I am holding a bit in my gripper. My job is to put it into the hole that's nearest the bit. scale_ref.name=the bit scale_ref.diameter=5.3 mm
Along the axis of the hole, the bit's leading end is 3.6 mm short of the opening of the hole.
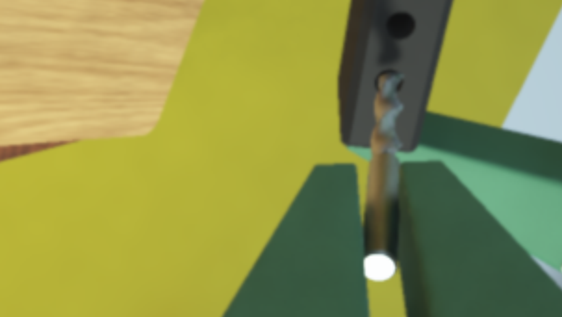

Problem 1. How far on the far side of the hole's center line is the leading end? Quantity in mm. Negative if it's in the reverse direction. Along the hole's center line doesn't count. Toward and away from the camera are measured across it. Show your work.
Leading end at (390,77), hole at (388,82)
Gap along the axis ≈ 3.6 mm
Pushed straight in, it lands at (389,70)
Its miss has a component of 12.2 px to the near side
Scale that way ≈ 4.39 px/mm
Offset = 12.2 / 4.39 = 2.8 mm
Final answer: -2.8
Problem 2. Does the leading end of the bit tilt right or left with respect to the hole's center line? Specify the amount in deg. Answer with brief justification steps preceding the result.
Leading end at (390,77)
50 mm back along its center line: (380,231)
If it were straight, that would be at (419,230)
The difference has a component of 38.1 px left
At about 6.93 px/mm, that's 38.1 / 6.93 = 5.5 mm
Its back end leans asin(5.5 / 50) = 6° that way, so its leading end points right
Final answer: 6° right
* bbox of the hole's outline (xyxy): [374, 69, 403, 95]
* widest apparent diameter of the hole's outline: 29 px
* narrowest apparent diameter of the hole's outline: 25 px
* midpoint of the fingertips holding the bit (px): (377,206)
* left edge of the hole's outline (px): (374,85)
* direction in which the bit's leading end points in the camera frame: [0.14, -0.56, 0.81]
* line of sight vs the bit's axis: 26°
